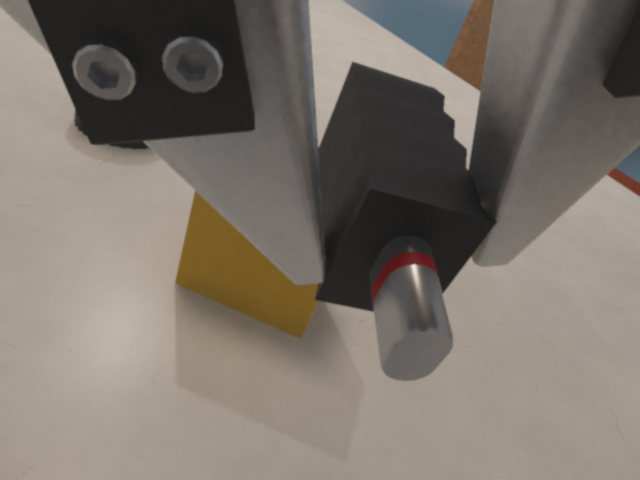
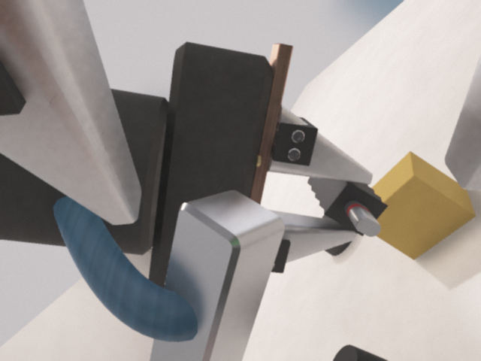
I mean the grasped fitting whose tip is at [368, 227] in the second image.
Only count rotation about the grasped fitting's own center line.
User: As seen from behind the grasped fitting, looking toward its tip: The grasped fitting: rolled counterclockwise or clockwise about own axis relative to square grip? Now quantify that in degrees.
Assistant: 21.8° counterclockwise
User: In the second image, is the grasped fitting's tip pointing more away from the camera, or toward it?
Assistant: Toward
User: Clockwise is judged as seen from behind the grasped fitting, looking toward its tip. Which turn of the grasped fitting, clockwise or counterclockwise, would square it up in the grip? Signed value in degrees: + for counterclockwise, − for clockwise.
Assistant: -21.8
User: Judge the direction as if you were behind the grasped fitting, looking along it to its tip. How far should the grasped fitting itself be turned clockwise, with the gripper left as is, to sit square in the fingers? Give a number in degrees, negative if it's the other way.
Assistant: +21.8
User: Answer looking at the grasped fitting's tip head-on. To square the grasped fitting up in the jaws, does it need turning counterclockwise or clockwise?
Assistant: Counterclockwise
